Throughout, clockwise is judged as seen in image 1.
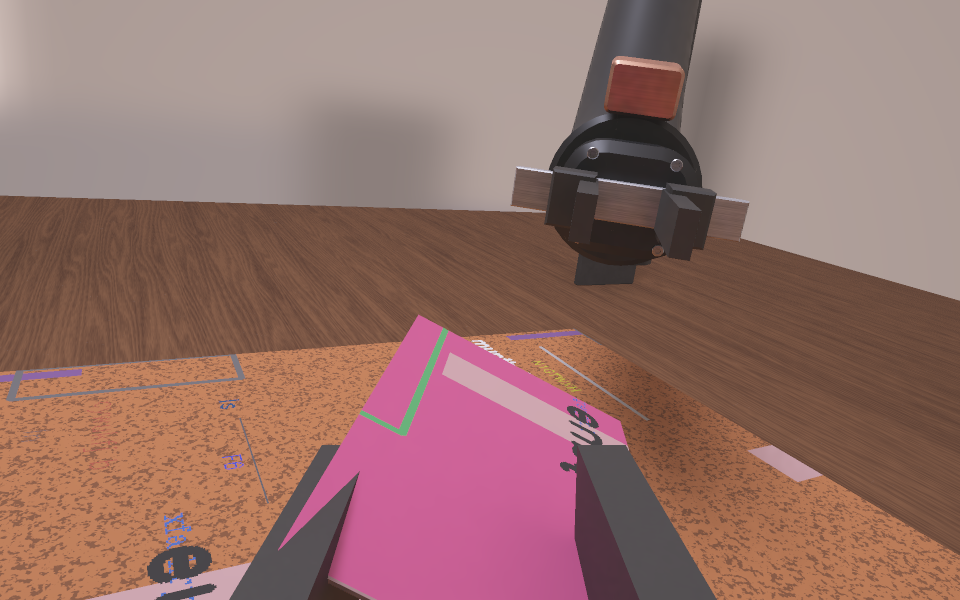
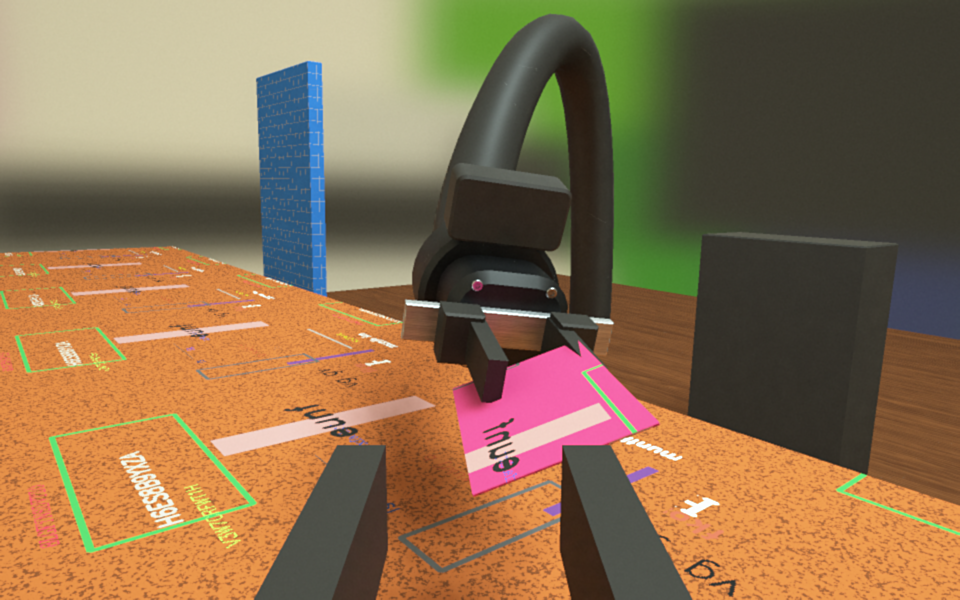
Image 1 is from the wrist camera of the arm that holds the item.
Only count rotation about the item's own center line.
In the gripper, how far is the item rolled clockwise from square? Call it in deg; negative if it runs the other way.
28

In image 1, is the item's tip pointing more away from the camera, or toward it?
Away
